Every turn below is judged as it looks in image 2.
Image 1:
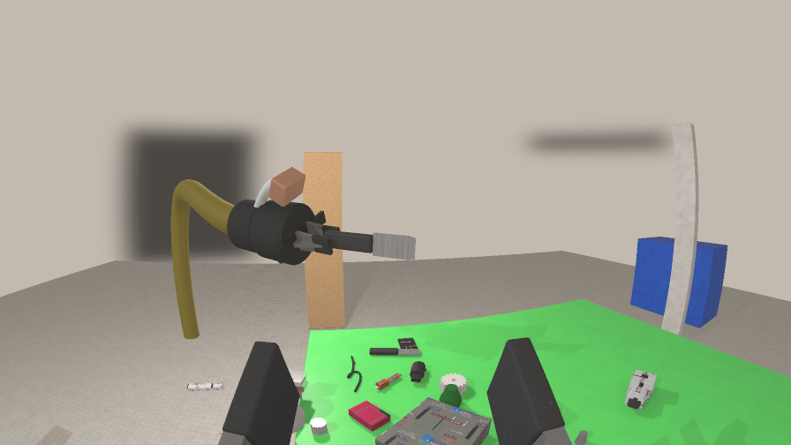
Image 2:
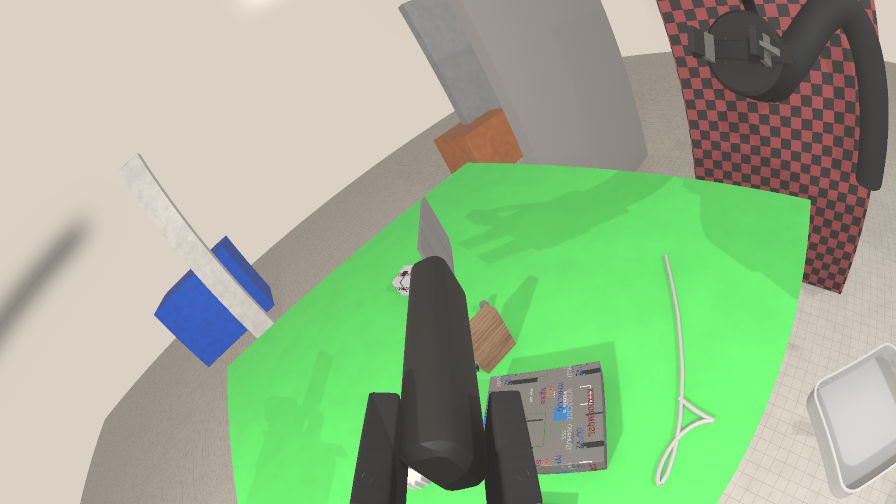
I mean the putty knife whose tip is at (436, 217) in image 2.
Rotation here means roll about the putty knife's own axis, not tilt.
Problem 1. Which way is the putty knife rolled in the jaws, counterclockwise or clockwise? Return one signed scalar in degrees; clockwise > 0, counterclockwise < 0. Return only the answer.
-26.8
